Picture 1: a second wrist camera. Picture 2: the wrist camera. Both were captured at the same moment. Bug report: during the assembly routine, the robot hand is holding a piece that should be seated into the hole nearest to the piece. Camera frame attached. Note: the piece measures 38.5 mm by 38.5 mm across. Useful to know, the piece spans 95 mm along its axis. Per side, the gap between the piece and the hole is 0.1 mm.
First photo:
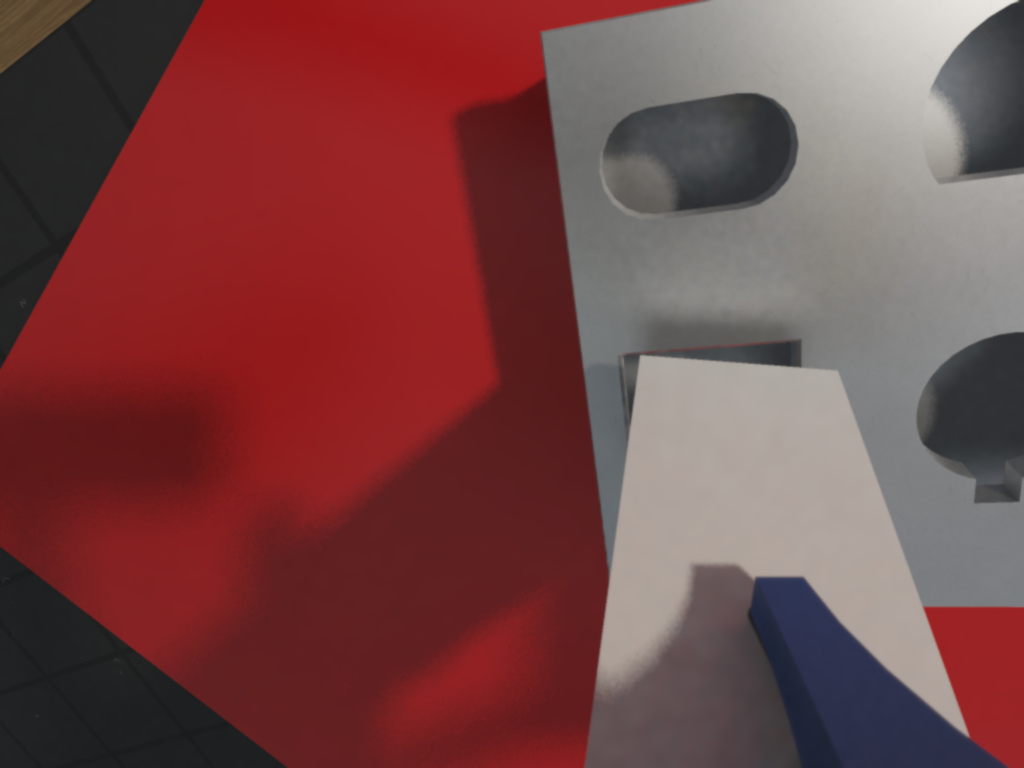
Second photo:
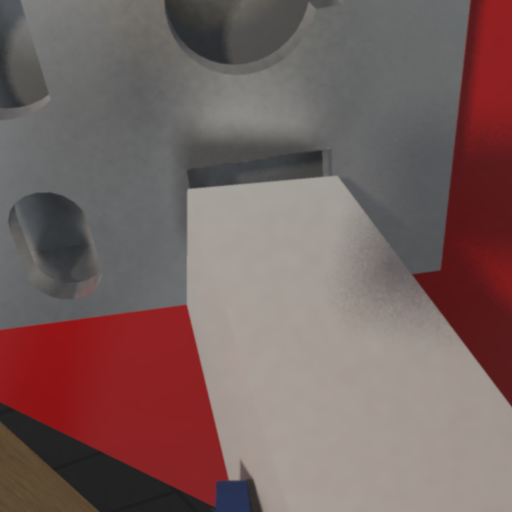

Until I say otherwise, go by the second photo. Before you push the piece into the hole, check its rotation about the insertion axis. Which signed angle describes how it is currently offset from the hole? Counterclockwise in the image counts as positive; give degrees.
-9°
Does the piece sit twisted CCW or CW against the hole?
It sits twisted 9° CW.
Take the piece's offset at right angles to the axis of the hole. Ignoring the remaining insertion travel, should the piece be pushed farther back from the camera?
Yes.
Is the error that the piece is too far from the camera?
No
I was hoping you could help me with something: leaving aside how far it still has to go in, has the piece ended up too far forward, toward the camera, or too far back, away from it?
forward
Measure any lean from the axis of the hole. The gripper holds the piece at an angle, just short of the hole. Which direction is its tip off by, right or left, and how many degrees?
Left, 7 degrees
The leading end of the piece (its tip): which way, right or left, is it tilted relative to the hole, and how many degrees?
Left, 7°
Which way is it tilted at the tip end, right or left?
left
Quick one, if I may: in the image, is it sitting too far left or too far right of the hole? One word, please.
left
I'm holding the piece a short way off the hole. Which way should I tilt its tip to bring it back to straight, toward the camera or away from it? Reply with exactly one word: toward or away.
away
